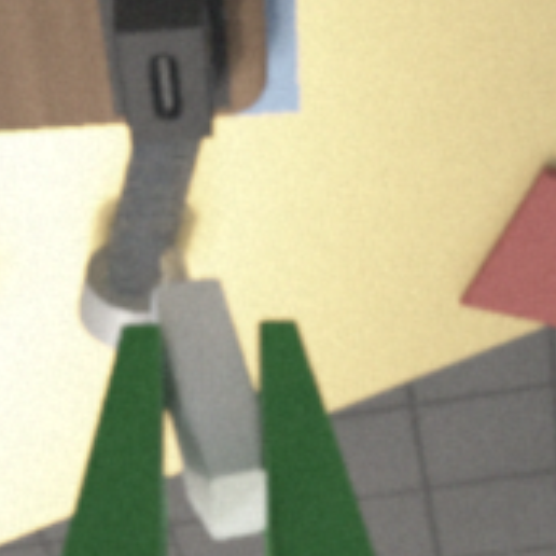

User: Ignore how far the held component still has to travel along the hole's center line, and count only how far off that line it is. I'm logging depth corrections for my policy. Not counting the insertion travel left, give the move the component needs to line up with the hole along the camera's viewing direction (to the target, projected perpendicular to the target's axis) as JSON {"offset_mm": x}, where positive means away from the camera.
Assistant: {"offset_mm": -10}

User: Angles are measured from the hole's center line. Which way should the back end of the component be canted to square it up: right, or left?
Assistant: It should be canted left.

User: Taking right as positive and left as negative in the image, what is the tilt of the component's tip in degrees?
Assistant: -11°

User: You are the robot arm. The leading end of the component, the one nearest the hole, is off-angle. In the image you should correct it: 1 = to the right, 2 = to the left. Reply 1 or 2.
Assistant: 1

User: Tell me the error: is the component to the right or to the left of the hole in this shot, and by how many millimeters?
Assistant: To the right, 1 millimeter

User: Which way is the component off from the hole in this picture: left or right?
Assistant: right
